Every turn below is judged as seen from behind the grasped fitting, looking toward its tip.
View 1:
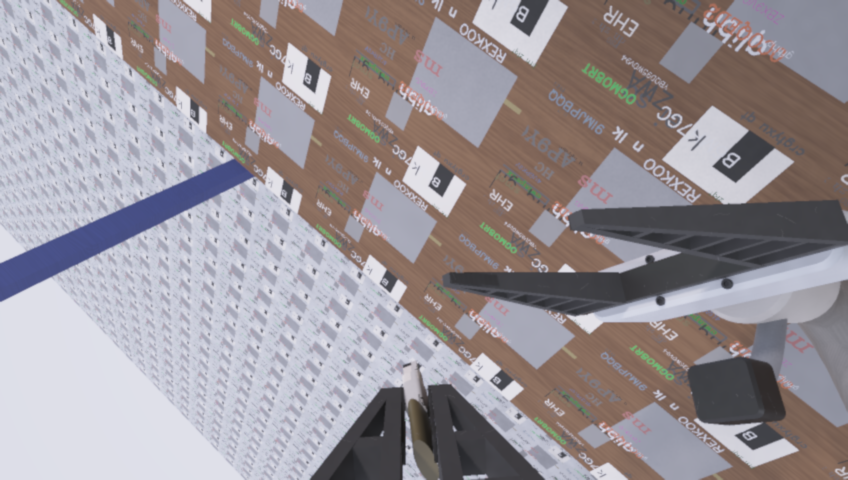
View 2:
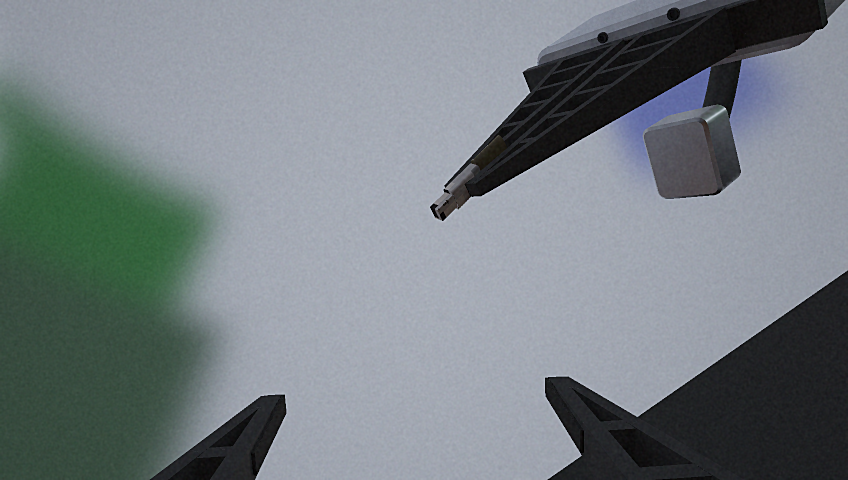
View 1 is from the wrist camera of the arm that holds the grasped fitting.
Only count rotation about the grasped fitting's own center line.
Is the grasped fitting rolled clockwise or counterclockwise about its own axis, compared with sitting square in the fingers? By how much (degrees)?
counterclockwise, 17°
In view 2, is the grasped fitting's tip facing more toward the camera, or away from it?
toward
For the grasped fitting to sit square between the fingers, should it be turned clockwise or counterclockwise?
clockwise
